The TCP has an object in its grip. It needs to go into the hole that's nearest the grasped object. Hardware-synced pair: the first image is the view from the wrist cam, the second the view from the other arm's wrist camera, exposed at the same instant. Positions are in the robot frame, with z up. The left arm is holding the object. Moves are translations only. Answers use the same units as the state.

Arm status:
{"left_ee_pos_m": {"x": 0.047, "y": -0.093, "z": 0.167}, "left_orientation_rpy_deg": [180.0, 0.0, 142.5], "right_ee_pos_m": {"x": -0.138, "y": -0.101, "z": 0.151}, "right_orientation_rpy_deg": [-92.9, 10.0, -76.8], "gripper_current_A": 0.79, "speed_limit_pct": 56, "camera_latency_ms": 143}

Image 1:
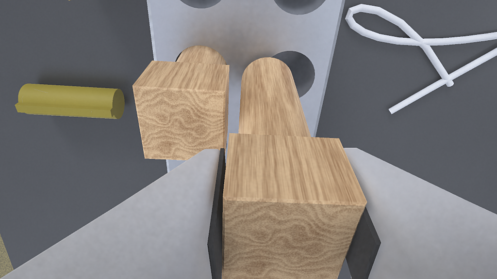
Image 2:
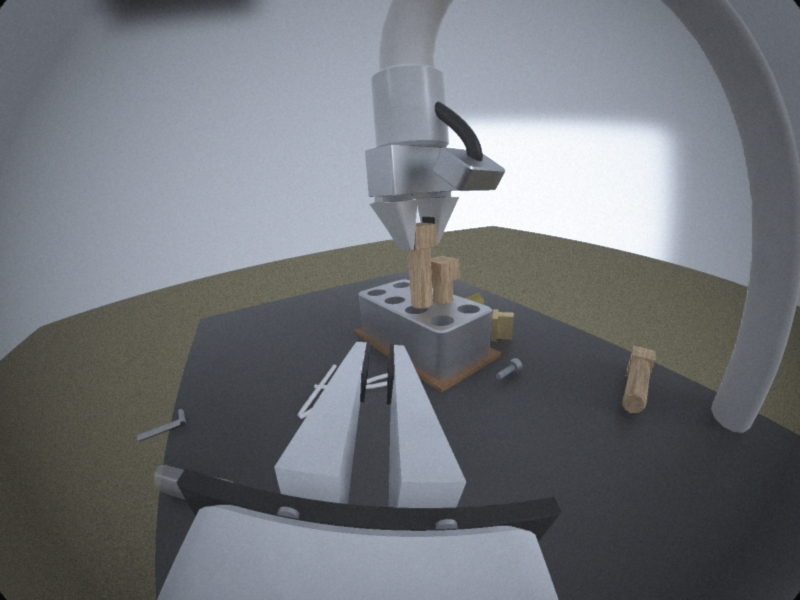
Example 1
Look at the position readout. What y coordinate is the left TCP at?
-0.093
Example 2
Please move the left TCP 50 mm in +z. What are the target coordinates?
{"x": 0.047, "y": -0.093, "z": 0.217}
